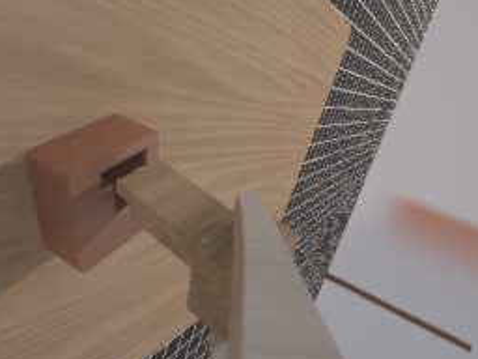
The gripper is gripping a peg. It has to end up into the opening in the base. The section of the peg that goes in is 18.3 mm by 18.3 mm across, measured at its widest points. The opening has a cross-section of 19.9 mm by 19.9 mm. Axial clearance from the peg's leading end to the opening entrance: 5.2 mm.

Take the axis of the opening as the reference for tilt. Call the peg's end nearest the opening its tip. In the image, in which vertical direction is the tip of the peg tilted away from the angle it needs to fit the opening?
Up
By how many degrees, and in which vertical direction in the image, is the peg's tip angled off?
8° up
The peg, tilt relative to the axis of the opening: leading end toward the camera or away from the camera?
Away
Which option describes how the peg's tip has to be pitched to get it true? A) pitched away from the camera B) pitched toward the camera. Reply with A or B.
B
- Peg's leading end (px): (137, 190)
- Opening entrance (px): (126, 186)
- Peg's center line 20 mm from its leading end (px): (178, 222)
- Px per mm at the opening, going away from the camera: 1.7
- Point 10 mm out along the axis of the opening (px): (148, 197)
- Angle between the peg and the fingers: 50°
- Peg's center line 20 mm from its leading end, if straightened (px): (184, 215)
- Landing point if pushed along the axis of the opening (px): (126, 184)
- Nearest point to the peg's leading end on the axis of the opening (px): (137, 192)
